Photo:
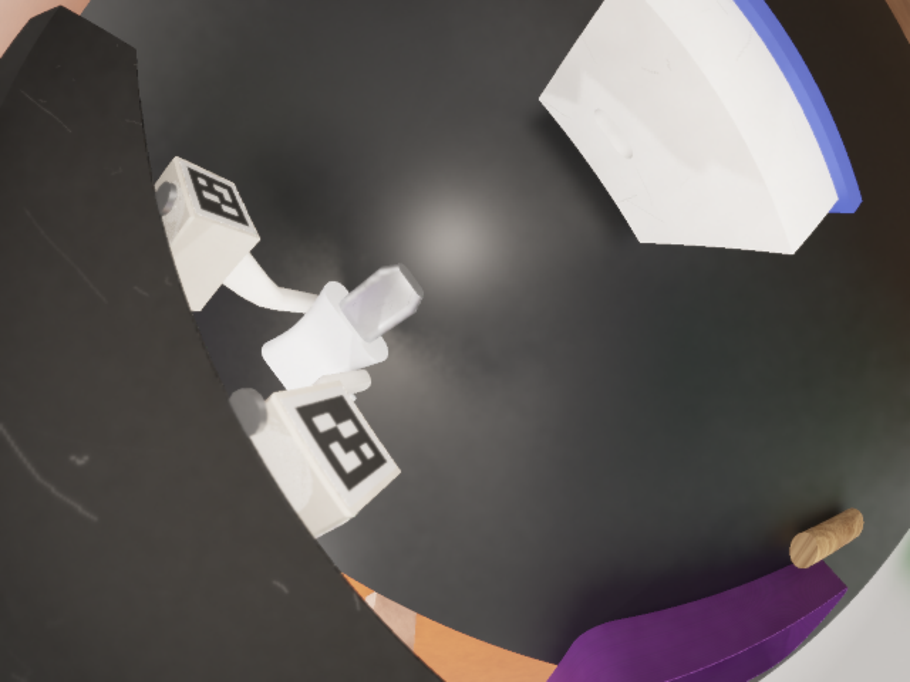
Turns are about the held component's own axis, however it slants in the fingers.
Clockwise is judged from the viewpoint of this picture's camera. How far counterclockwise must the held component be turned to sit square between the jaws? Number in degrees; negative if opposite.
-17

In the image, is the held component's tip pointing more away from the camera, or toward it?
Toward

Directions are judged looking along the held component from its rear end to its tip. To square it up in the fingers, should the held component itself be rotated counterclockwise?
Yes
